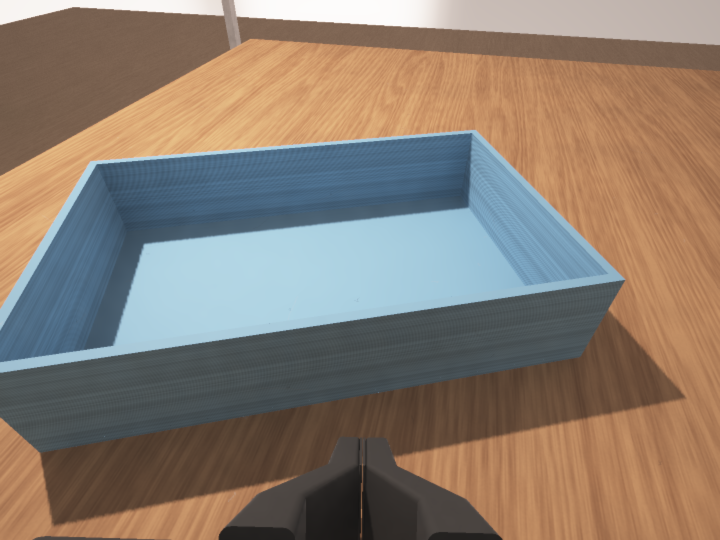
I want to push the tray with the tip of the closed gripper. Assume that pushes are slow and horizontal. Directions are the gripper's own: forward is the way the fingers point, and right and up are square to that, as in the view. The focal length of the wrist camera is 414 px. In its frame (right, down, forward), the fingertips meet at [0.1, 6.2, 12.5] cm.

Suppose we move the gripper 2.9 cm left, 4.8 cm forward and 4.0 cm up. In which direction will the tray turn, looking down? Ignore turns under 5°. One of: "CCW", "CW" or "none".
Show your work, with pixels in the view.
The push goes from [362, 474] to [294, 316].
In the view, it goes mostly up.
The center of mass is at [314, 263]. Projected to the push's height, it's at [313, 257].
The push's line passes left of the center of mass.
Pushing up, left of the center of mass, turns it clockwise.
Answer: CW
